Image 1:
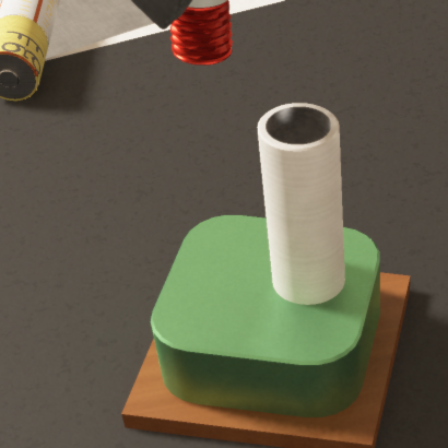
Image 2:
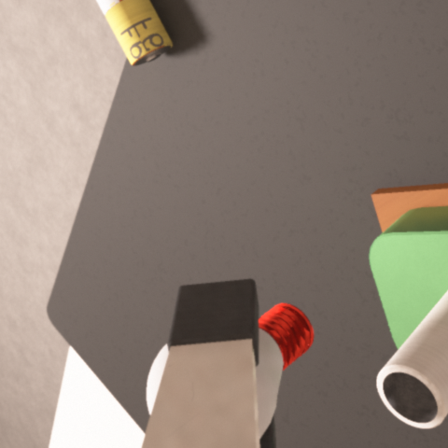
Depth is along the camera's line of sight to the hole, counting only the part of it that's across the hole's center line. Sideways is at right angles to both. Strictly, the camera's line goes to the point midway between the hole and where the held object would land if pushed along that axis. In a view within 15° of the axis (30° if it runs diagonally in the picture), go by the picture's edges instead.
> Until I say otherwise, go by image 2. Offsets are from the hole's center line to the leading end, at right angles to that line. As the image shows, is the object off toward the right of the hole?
No
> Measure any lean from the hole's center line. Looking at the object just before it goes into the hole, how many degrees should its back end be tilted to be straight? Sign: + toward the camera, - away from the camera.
-5°
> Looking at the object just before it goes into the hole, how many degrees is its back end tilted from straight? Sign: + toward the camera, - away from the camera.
+5°
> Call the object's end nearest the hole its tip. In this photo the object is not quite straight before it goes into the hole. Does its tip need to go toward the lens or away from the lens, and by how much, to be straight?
Toward the lens, 5°
